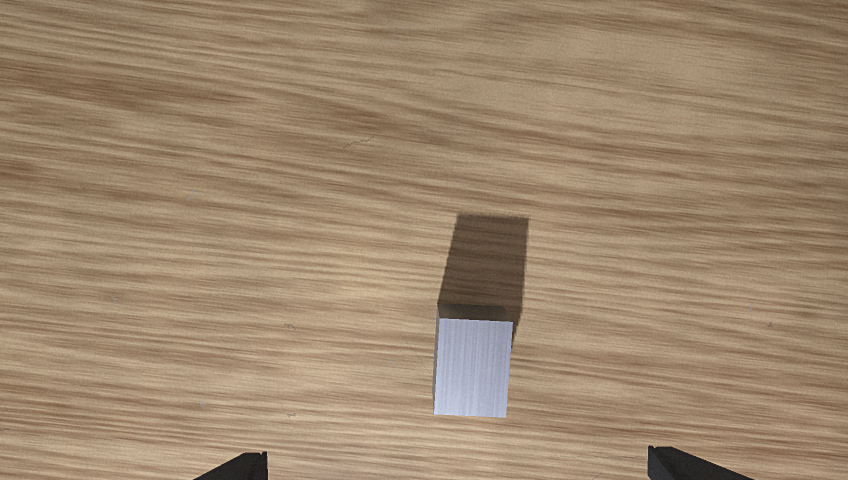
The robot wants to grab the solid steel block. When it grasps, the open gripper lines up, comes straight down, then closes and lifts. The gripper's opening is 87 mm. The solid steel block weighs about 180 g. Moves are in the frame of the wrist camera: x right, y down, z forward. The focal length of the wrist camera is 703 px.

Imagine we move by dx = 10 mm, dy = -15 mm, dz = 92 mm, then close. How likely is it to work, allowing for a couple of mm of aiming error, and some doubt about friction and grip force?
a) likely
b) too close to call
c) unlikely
b

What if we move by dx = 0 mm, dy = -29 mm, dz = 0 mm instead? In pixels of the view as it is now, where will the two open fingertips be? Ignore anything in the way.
(267, 339) and (647, 335)

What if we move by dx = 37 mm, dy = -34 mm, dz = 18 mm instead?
(428, 307) and (769, 303)

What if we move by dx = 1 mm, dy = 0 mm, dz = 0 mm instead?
(273, 465) and (652, 459)

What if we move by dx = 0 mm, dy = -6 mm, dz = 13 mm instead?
(279, 426) and (631, 421)

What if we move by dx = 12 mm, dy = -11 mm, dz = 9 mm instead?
(327, 409) and (686, 404)
